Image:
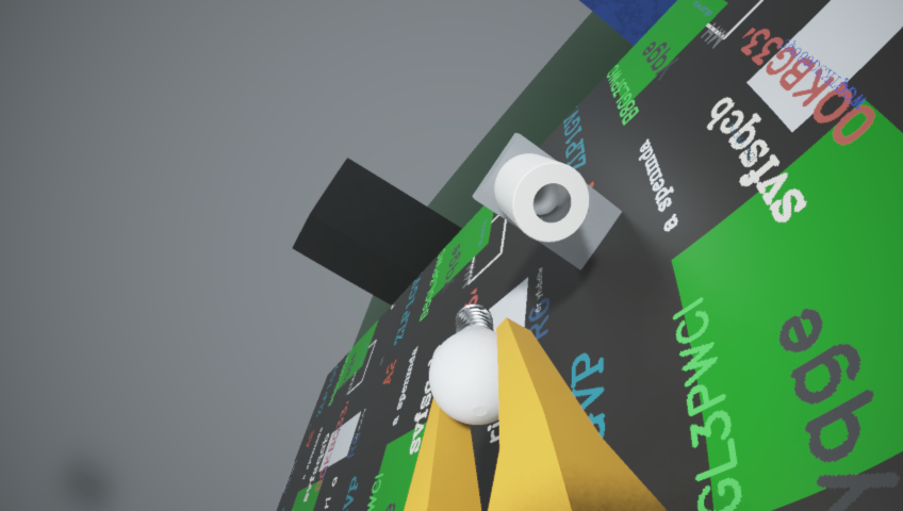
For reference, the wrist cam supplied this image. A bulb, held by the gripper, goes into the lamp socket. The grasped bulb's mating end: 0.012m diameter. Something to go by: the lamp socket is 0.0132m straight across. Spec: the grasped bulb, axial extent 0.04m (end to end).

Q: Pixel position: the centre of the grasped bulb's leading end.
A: (474, 318)
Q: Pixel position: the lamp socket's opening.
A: (552, 203)
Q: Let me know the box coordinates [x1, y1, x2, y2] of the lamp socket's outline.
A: [533, 183, 571, 222]
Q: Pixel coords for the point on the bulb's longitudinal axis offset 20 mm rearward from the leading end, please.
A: (476, 359)
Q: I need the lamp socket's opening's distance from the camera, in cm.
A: 15.1 cm
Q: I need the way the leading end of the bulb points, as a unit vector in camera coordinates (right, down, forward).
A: [0.00, -0.46, 0.89]
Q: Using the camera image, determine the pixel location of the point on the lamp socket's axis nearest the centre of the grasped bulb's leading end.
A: (561, 209)
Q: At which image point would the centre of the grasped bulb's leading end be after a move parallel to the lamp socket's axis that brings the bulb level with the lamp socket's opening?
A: (469, 307)
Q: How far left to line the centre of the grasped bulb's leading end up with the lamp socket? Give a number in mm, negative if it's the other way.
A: -26.6
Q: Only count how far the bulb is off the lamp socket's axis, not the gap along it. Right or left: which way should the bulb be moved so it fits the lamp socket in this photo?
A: right
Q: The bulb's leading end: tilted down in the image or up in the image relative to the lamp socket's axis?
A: Up
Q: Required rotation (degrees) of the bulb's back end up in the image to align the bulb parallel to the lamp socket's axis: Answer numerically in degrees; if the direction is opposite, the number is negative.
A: 10
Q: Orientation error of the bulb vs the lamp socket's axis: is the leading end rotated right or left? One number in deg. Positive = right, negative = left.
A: 7
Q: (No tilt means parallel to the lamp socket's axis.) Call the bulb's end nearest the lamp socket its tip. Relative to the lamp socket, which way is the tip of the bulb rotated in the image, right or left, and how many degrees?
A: Right, 7 degrees
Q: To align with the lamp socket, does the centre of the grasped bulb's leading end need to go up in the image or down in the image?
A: Up
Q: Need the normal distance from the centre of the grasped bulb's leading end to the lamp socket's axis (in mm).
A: 43.9
